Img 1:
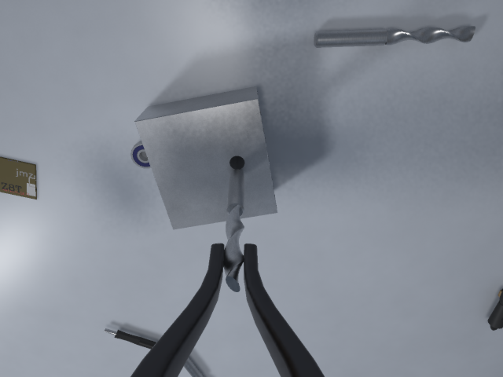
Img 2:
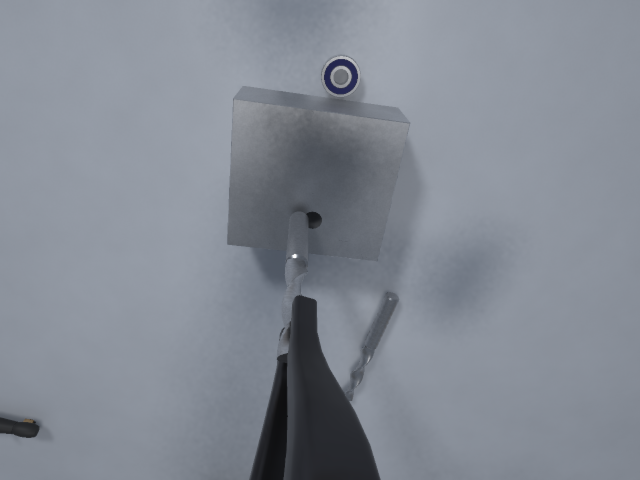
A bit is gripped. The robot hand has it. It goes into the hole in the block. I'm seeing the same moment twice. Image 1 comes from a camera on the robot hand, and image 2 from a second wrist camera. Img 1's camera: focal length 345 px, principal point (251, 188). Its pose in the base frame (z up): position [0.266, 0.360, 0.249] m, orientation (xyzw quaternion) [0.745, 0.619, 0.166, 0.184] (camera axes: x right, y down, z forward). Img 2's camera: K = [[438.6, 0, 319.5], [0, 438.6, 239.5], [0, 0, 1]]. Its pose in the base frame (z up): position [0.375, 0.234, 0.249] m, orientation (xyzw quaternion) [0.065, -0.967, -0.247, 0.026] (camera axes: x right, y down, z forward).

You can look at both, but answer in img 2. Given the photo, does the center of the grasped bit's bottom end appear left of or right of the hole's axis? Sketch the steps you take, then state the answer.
Leading end at (299, 219), hole at (312, 220)
Gap along the axis ≈ 3.8 mm
Pushed straight in, it lands at (299, 216)
Its miss has a component of 13.2 px left
Scale that way ≈ 1.85 px/mm
Offset = 13.2 / 1.85 = 7.1 mm
Final answer: left
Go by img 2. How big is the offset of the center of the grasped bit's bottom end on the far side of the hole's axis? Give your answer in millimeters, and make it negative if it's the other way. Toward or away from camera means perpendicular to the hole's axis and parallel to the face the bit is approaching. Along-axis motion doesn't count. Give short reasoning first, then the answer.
Img 2: leading end at (299, 219), hole at (312, 220)
Img 1: leading end at (236, 175), hole at (237, 162)
Let g be the gap along the axis, d the offset away from img 2's camera, and s the offset to the right in img 2
s ≈ -7.2 mm
In img 2 it looks -0.6 mm out along the axis: 0.44 g + 0.9 d + 0.03 s = -0.6
In img 1 it looks 8.4 mm out along the axis: 0.41 g - 0.3 d - 0.86 s = 8.4
Solving: g = 3.7 mm, d = -2.3 mm
Final answer: -2.3
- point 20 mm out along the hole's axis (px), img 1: (236, 176)
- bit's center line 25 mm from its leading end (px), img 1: (236, 193)
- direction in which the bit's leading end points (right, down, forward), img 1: [-0.02, -0.48, 0.88]
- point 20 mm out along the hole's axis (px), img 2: (312, 237)
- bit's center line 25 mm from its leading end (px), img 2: (298, 242)
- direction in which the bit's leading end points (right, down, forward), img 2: [-0.02, -0.48, 0.88]
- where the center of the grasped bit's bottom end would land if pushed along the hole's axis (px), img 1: (237, 172)
